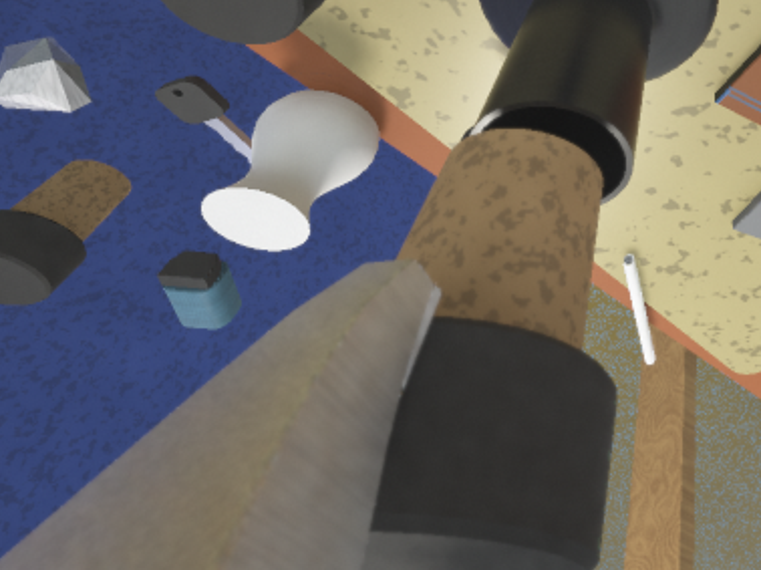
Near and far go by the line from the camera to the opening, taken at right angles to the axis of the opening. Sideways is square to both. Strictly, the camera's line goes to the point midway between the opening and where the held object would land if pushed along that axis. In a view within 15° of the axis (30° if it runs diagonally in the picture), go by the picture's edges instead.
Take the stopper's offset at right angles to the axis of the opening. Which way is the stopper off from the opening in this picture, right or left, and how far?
Left, 3 mm
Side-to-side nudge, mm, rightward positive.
3 mm
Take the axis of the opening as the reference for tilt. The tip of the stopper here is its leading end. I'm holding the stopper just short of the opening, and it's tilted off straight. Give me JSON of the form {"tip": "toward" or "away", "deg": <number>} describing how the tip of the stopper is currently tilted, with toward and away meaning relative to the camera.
{"tip": "toward", "deg": 5.0}
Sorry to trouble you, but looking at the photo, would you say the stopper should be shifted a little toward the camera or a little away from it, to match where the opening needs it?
away
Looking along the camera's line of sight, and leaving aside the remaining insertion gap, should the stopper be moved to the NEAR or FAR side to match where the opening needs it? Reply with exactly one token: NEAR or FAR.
FAR
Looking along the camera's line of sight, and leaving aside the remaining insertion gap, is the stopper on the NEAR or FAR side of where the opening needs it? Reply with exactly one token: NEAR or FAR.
NEAR
